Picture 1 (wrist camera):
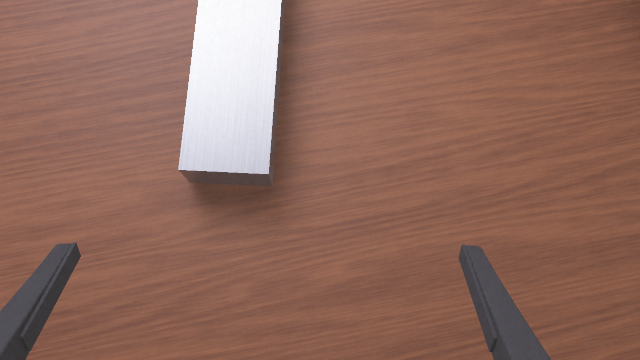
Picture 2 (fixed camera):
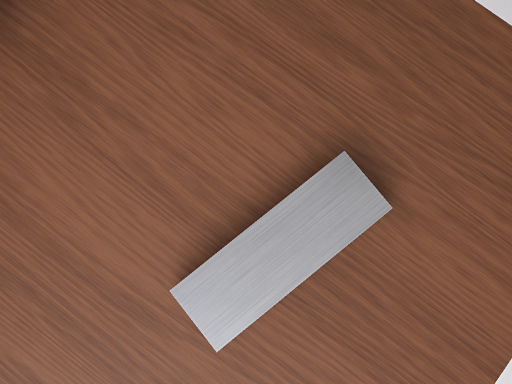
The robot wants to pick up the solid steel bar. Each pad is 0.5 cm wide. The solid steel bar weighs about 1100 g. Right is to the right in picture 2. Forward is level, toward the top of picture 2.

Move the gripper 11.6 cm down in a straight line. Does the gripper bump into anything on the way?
No.
